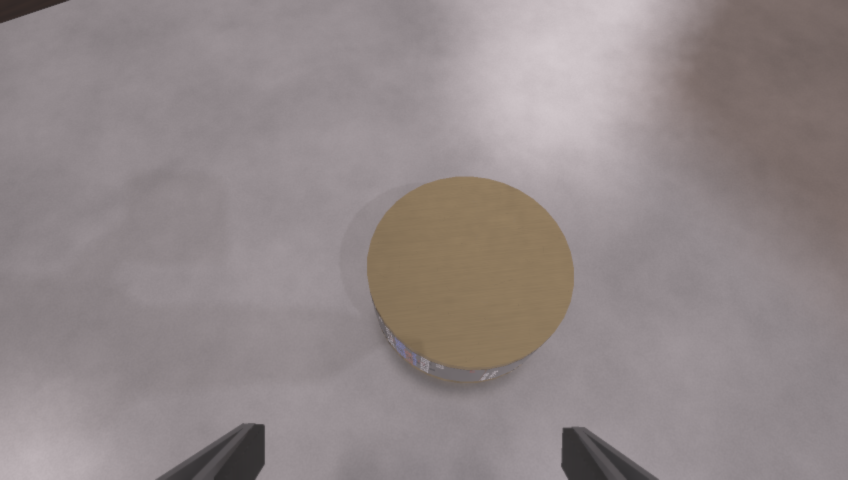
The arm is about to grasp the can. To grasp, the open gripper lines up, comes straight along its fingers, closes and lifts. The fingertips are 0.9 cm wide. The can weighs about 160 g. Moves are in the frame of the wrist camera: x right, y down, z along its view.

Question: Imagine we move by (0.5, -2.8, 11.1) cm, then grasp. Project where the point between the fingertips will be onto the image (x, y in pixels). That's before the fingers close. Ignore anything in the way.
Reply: (429, 274)

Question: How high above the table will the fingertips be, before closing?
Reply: 1.3 cm

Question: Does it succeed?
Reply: No.
